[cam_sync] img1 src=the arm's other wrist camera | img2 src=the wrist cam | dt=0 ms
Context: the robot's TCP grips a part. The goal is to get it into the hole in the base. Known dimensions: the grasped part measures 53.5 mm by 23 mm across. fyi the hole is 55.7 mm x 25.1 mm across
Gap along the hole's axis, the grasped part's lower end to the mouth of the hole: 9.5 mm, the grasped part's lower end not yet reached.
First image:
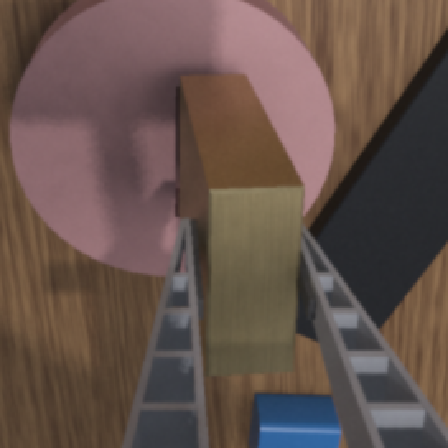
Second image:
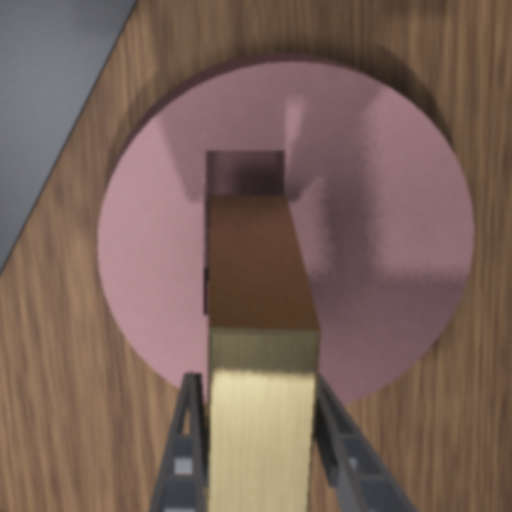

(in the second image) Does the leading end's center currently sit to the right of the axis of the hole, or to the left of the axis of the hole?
left
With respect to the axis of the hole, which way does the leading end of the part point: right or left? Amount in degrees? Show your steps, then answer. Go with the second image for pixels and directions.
Leading end at [245, 274]
50 mm back along its center line: [253, 365]
If it were straight, that would be at [266, 354]
The difference has a component of 15.4 px left
At about 4.01 px/mm, that's 15.4 / 4.01 = 3.8 mm
Its back end leans asin(3.8 / 50) = 4° that way, so its leading end points right
Answer: right, 4°
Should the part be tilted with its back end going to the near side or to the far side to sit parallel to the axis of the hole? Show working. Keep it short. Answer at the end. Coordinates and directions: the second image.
Leading end at [245, 274]
50 mm back along its center line: [253, 365]
If it were straight, that would be at [266, 354]
The difference has a component of 7.5 px to the far side
At about 3.63 px/mm, that's 7.5 / 3.63 = 2.1 mm
Its back end leans asin(2.1 / 50) = 2° that way, so its leading end points to the near side
Answer: near side
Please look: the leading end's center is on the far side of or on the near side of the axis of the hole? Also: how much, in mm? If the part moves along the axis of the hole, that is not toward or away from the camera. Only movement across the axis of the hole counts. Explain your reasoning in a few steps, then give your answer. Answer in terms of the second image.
The second image: leading end at [245, 274], hole at [243, 234]
The first image: leading end at [211, 144], hole at [208, 154]
Let g be the gap along the axis, d the offset away from the second image's camera, and s the offset to the right in the second image
s ≈ -2.6 mm
In the second image it looks 12.0 mm out along the axis: 0.36 g + 0.93 d + 0.01 s = 12.0
In the first image it looks -3.4 mm out along the axis: 0.51 g - 0.85 d + 0.12 s = -3.4
Solving: g = 9.4 mm, d = 9.3 mm
Answer: far side, 9.3 mm
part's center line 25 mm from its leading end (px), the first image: [221, 178]
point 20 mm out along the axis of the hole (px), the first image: [212, 183]
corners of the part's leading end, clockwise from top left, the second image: [212, 196], [283, 197], [276, 348], [209, 346]
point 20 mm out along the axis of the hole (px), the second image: [250, 258]
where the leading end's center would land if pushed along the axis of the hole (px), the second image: [242, 263]
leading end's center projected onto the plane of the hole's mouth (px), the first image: [209, 131]
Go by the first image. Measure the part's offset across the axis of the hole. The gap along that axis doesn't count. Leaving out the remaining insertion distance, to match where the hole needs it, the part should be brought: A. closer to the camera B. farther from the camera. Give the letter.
B
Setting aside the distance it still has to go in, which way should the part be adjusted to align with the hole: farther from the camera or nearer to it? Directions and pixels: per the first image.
Farther
